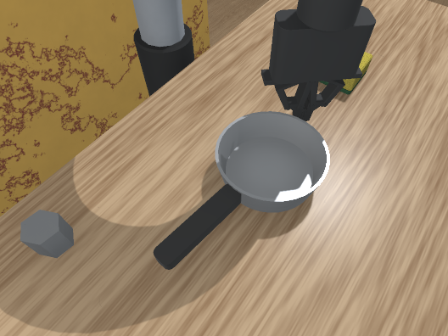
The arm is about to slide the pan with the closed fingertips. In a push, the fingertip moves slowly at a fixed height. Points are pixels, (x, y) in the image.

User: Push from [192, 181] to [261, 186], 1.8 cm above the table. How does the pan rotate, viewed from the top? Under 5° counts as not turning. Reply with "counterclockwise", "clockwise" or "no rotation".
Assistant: counterclockwise
